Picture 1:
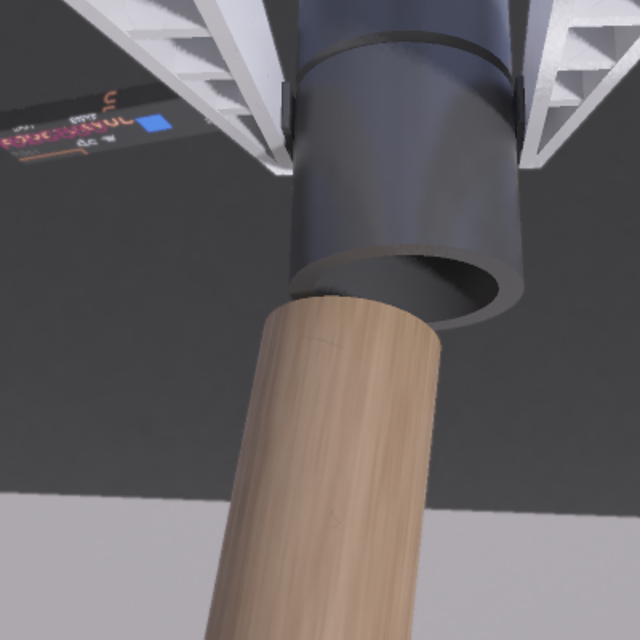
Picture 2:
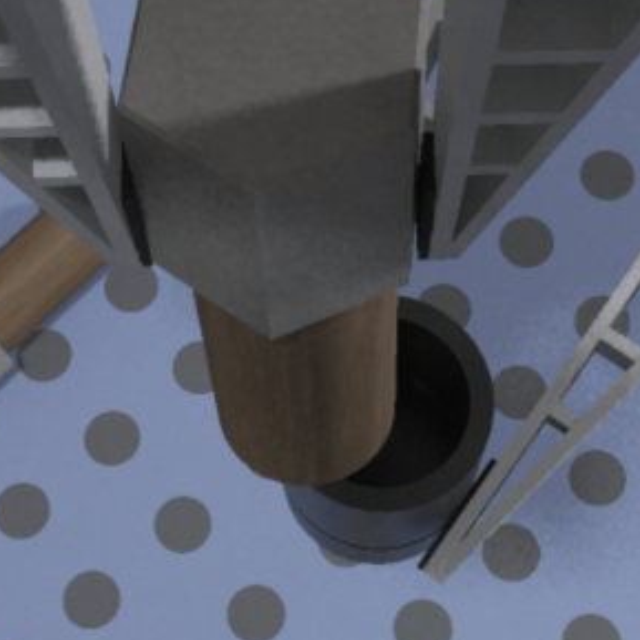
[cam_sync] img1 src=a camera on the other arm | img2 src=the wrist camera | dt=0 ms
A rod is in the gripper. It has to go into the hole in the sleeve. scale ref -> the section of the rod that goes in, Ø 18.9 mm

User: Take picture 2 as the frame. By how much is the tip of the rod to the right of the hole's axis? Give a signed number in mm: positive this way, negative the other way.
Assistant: -8.1

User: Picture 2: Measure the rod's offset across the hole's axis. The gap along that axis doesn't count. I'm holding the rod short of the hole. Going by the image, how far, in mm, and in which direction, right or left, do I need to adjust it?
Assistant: 8.1 mm, right

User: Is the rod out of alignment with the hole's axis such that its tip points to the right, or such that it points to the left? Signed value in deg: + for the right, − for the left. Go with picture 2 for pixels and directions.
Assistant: 1

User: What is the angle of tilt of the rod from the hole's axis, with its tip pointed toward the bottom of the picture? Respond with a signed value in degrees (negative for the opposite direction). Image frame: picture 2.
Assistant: 10

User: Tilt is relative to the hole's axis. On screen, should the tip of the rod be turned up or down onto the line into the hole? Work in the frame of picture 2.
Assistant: up

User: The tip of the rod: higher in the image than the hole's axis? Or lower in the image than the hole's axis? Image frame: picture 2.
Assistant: lower

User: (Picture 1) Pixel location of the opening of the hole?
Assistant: [406, 291]

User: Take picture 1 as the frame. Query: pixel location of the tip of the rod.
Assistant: [352, 339]

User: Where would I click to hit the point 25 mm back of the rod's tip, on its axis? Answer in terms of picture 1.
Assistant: [317, 575]

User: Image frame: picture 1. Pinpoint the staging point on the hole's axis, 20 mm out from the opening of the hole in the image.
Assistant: [408, 486]

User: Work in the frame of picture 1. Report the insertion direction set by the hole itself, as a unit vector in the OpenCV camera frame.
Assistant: [-0.02, -0.89, 0.45]

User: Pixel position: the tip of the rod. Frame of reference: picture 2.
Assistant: [305, 402]

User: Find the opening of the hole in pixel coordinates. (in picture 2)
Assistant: [381, 400]

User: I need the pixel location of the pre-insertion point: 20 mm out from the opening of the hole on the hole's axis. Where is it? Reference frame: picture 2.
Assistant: [386, 349]

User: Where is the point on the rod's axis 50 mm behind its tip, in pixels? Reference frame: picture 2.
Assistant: [283, 148]

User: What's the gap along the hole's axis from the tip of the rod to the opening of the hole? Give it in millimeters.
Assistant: 3.1 mm

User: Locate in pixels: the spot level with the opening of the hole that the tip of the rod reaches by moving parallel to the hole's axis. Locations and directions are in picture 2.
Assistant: [306, 409]

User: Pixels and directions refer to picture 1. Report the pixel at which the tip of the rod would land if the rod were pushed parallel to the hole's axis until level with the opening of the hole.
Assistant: [352, 312]
